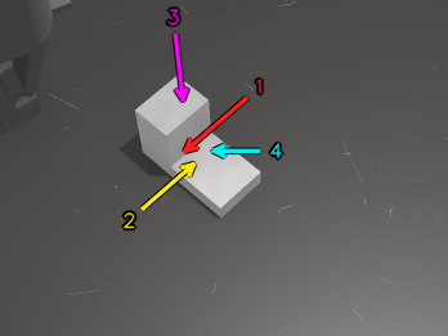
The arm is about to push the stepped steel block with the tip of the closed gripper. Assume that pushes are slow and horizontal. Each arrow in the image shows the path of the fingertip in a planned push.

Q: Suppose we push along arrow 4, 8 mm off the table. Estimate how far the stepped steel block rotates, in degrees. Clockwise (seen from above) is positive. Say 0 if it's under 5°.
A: 22
